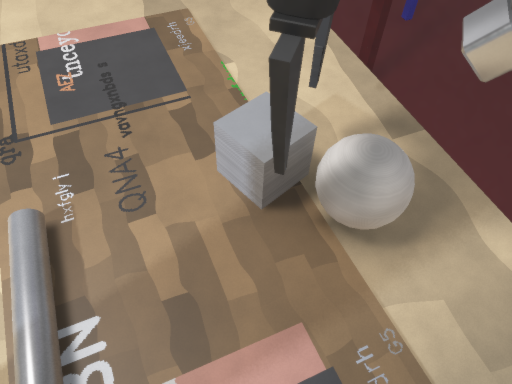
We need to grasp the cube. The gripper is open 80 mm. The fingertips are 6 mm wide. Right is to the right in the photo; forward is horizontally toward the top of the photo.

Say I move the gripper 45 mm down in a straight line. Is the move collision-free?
Yes
